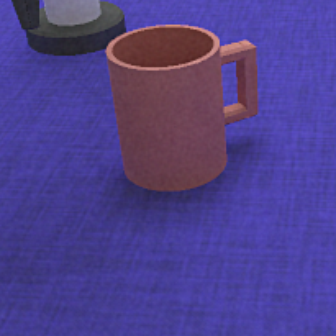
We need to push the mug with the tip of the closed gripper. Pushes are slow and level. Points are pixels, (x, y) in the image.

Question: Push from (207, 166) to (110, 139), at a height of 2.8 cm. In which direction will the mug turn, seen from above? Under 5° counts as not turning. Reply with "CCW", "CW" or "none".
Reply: CW
